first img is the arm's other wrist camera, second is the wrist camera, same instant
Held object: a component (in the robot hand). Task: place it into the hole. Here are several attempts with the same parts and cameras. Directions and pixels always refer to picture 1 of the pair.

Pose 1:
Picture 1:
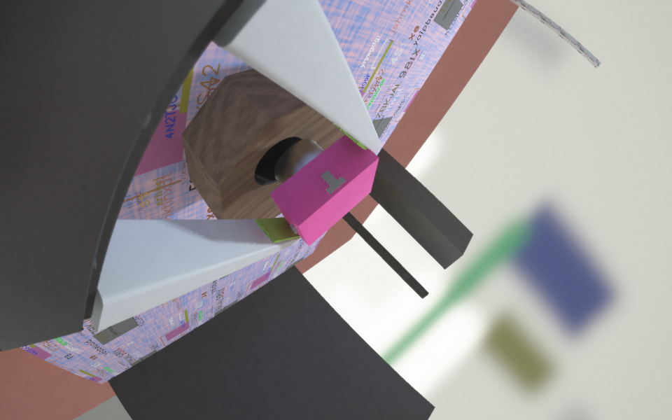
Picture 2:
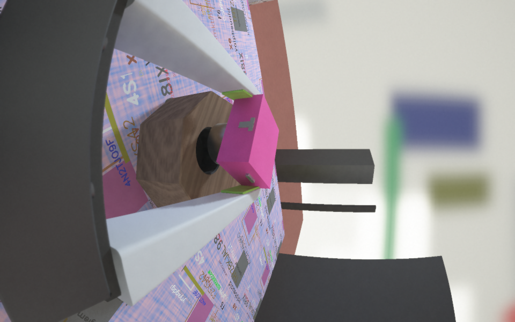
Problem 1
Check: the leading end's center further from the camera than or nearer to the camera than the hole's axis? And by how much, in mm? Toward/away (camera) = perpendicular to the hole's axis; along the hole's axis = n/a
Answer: 5.4 mm further
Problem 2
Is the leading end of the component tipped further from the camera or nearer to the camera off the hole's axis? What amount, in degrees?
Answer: 0 degrees
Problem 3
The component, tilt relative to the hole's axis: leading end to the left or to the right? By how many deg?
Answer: 0 degrees

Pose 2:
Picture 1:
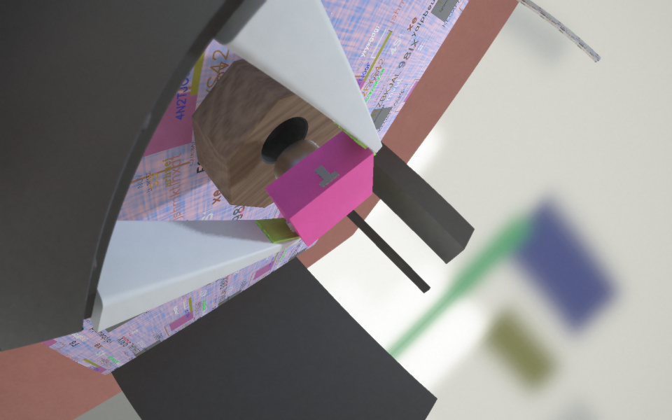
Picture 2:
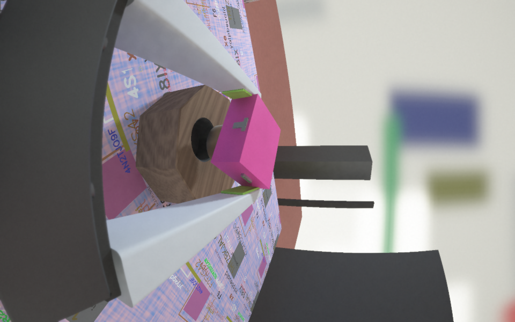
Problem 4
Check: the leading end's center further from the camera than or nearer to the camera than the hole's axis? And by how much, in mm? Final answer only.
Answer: 3.6 mm further
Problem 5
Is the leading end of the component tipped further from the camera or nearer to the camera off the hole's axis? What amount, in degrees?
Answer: 8 degrees further
